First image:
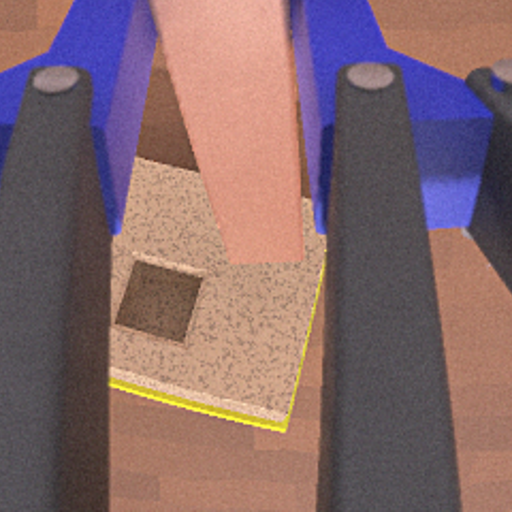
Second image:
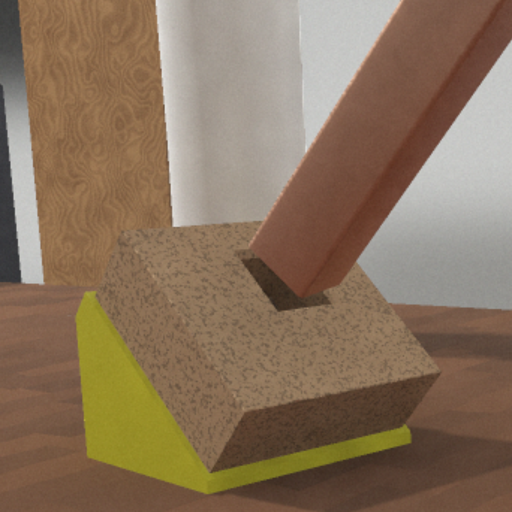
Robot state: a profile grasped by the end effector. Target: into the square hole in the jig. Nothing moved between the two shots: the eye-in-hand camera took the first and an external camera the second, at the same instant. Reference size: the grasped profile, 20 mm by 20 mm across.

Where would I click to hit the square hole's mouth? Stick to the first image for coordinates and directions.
(158, 299)
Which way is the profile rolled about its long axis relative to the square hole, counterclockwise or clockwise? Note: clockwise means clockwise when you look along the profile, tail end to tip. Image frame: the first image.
counterclockwise
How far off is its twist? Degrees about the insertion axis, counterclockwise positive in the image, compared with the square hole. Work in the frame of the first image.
+14.9
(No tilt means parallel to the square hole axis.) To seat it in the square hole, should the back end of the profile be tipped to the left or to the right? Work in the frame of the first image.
right
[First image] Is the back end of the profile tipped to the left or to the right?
left
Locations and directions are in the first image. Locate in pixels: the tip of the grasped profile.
(265, 228)
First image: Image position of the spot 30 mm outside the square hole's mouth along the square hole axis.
(148, 269)
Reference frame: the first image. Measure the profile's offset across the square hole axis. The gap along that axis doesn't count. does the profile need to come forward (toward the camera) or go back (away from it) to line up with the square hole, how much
forward, 10.7 mm
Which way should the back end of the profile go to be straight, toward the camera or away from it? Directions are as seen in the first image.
Toward the camera, by 2.4°.
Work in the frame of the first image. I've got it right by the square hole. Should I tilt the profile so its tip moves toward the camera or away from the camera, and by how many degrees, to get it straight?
Tip away from the camera, 2.4°
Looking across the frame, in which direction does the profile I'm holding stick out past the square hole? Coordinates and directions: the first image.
To the right.
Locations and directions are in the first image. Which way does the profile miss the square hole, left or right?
right
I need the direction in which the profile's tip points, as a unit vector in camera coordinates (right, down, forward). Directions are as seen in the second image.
[-0.50, 0.62, 0.60]
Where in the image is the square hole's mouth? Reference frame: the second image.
(289, 277)
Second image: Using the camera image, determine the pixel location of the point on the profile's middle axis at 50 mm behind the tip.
(401, 104)
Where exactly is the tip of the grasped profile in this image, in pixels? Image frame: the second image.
(295, 264)
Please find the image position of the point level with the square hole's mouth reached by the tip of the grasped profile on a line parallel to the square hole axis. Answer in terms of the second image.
(255, 337)
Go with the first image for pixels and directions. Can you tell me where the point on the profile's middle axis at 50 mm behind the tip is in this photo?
(250, 138)
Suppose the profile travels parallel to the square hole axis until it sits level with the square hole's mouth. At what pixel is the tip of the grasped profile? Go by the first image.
(261, 258)
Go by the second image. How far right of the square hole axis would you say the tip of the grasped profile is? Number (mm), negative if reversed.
-0.1
